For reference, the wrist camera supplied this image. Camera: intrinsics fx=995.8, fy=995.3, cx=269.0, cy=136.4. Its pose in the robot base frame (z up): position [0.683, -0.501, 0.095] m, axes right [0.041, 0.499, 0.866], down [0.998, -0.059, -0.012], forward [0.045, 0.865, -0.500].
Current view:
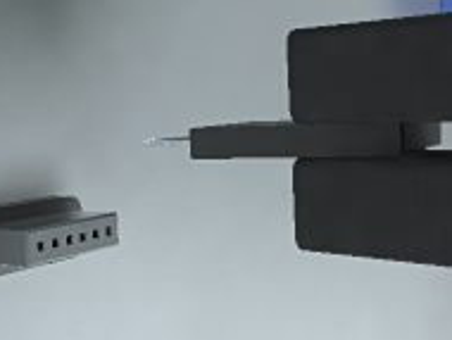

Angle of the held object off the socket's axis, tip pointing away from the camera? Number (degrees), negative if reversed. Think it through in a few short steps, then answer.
If it were straight, the held object would be seen about 54° from end-on
It's seen about 60° from end-on
Its tail end leans 60 - 54 = 6° farther from the camera, so its tip points closer to the camera
=> -6
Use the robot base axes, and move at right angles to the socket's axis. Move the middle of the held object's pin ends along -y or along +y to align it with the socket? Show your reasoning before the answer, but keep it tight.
Move down in the image ≈ 12.3 mm, along [0.99, -0.12, 0.00]
Move farther from the camera ≈ -3.7 mm, along [0.12, 0.99, 0.00]
y: 12.3 × -0.12 + -3.7 × 0.99 = -5.1 mm
=> -y
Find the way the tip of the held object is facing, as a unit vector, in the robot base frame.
[0.01, -0.11, -0.99]
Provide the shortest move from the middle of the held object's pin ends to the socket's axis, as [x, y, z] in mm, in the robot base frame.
[11.8, -5.1, 0.0]
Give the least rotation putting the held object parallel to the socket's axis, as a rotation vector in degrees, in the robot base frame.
[6, 0, 0]
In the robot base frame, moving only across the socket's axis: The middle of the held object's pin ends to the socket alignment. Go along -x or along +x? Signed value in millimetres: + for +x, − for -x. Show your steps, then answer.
Move down in the image ≈ 12.3 mm, along [0.99, -0.12, 0.00]
Move farther from the camera ≈ -3.7 mm, along [0.12, 0.99, 0.00]
x: 12.3 × 0.99 + -3.7 × 0.12 = 11.7 mm
=> +11.7
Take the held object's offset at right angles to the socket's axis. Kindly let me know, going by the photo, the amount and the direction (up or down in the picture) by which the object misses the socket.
Up, 12.3 mm
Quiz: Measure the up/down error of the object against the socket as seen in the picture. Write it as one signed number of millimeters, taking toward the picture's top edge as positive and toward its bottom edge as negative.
+12.3 mm
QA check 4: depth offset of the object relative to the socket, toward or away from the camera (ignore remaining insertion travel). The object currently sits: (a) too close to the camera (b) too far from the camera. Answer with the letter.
b
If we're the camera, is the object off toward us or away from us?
away from us
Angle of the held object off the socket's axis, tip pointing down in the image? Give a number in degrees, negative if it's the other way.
+1
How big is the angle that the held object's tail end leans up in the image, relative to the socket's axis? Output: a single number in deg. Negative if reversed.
+1
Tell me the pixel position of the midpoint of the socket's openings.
(76, 238)
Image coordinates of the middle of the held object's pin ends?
(169, 140)
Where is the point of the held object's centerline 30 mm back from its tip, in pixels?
(405, 134)
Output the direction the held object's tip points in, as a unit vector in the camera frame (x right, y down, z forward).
[-0.91, 0.02, 0.41]
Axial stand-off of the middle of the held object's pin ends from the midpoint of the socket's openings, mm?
11.3 mm
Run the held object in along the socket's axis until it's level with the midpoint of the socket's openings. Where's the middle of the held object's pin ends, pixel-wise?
(98, 141)
